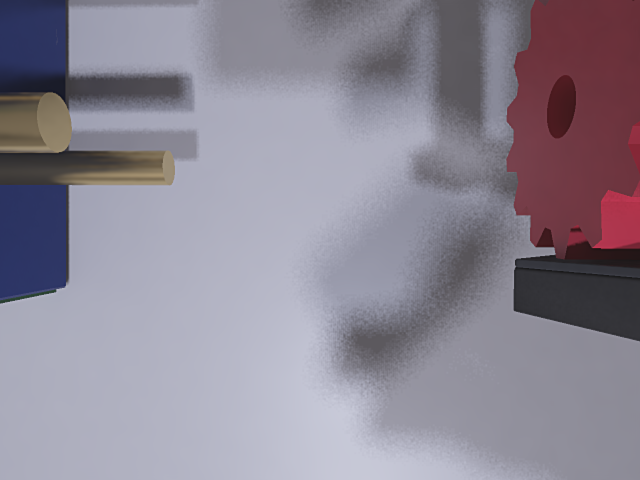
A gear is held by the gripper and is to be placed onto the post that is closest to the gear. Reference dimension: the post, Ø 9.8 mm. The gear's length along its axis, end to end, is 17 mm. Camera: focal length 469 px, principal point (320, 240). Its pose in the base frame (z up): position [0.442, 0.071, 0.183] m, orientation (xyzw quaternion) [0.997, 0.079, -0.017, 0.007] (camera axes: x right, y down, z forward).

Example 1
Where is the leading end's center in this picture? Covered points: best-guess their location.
(560, 107)
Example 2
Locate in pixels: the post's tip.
(55, 122)
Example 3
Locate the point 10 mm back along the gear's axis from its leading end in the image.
(622, 107)
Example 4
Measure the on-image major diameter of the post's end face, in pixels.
61 px
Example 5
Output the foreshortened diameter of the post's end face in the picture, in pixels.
33 px
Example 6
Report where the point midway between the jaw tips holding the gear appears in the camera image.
(547, 114)
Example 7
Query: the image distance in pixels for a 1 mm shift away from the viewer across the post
3.4
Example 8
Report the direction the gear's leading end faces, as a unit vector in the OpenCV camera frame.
[-1.00, -0.01, 0.03]
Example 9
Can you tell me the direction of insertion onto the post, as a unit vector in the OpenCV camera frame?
[-1.00, -0.01, 0.03]
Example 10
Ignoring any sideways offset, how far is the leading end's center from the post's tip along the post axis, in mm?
84.6 mm
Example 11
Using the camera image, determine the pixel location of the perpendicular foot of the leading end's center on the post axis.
(563, 121)
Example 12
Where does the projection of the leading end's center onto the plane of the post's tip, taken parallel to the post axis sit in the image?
(59, 109)
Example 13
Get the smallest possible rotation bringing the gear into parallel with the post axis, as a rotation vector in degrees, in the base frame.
[0, 0, 0]
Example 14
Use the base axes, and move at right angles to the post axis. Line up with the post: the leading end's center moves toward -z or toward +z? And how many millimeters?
+z, 1.2 mm
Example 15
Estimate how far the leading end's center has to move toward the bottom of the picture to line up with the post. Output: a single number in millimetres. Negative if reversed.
+2.2
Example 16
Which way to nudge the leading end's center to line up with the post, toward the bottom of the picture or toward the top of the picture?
Down
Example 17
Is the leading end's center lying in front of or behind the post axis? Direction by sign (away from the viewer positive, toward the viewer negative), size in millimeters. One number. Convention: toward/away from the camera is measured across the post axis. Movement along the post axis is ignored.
+1.8
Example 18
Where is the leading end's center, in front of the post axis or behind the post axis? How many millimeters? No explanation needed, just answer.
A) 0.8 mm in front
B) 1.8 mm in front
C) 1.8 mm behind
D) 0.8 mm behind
C
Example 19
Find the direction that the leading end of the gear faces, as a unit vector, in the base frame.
[-0.99, -0.15, 0.00]
